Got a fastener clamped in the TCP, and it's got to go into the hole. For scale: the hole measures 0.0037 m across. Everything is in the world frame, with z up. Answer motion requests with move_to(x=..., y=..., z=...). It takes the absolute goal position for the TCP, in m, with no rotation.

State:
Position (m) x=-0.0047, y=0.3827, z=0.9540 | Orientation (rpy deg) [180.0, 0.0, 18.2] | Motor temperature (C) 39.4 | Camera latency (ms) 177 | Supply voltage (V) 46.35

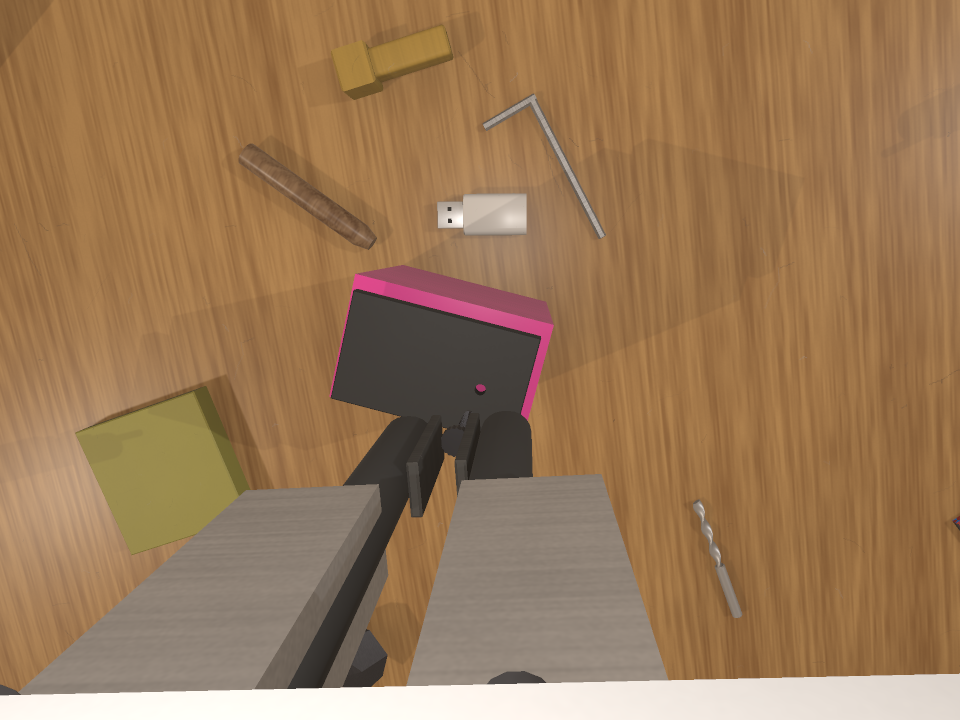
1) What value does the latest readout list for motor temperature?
39.4 C
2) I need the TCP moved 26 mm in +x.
move_to(x=0.0213, y=0.3827, z=0.9540)
